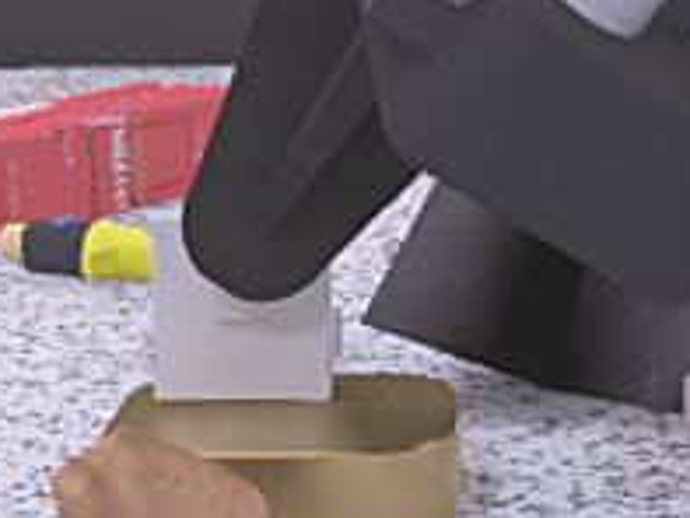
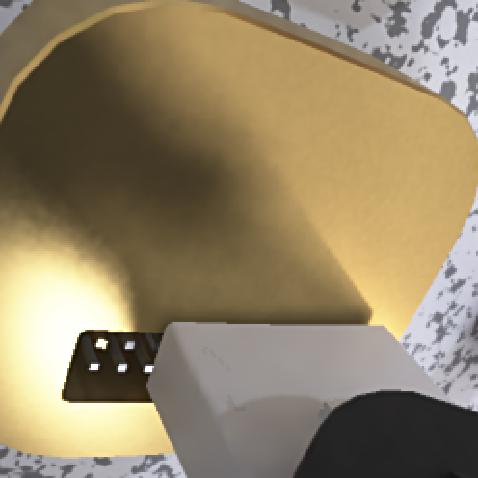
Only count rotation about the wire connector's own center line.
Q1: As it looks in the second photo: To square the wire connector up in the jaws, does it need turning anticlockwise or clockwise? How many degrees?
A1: 0°

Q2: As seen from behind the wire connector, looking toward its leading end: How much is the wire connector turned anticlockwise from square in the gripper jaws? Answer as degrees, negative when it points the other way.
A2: 0
